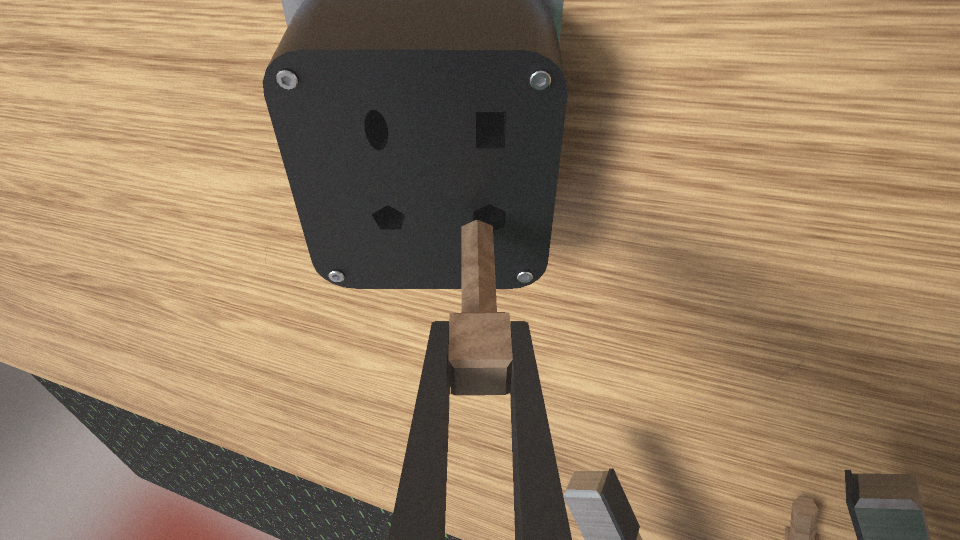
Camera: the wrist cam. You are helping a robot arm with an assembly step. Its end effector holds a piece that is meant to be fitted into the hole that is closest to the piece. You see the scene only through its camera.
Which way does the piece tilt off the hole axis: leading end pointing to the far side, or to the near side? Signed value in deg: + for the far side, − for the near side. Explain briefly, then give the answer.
Leading end at (477,232)
30 mm back along its center line: (479,342)
If it were straight, that would be at (476,340)
The difference has a component of 2.2 px to the far side
At about 3.21 px/mm, that's 2.2 / 3.21 = 0.7 mm
Its back end leans asin(0.7 / 30) = 1° that way, so its leading end points to the near side
Final answer: -1
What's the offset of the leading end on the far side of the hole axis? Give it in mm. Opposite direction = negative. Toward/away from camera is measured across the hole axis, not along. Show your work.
Leading end at (477,232), hole at (489,219)
Gap along the axis ≈ 4.7 mm
Pushed straight in, it lands at (477,218)
Its miss has a component of 0.2 px to the near side
Scale that way ≈ 3.3 px/mm
Offset = 0.2 / 3.3 = 0.1 mm
Final answer: -0.1
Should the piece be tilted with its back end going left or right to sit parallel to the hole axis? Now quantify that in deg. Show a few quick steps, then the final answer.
Leading end at (477,232)
30 mm back along its center line: (479,342)
If it were straight, that would be at (476,340)
The difference has a component of 3.6 px right
At about 5.29 px/mm, that's 3.6 / 5.29 = 0.7 mm
Its back end leans asin(0.7 / 30) = 1° that way, so its leading end points left
Final answer: 1° left
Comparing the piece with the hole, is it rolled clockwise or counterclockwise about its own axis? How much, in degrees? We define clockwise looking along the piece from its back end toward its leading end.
0°
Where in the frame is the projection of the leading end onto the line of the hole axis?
(489,232)
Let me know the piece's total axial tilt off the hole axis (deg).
2
